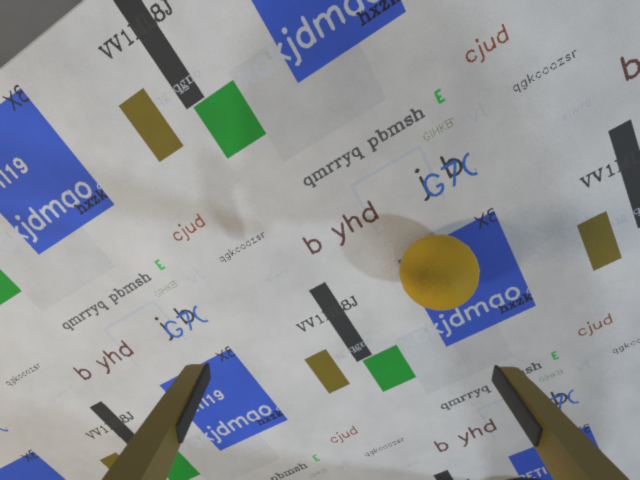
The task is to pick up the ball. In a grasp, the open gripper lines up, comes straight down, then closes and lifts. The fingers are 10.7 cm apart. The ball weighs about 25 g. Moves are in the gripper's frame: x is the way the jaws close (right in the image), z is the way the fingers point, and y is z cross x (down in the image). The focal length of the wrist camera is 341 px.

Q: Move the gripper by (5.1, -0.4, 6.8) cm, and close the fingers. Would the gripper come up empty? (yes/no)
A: no

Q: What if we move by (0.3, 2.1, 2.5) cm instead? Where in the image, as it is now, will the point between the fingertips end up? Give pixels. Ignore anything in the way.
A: (352, 371)

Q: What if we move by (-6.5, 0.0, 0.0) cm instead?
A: (179, 370)

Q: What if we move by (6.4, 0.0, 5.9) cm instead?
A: (460, 297)

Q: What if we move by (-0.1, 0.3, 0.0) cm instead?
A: (348, 377)

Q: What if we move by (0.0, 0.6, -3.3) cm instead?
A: (358, 465)

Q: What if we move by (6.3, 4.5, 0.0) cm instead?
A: (497, 459)

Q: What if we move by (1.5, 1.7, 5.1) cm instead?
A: (370, 332)

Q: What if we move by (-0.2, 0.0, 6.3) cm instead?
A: (339, 292)
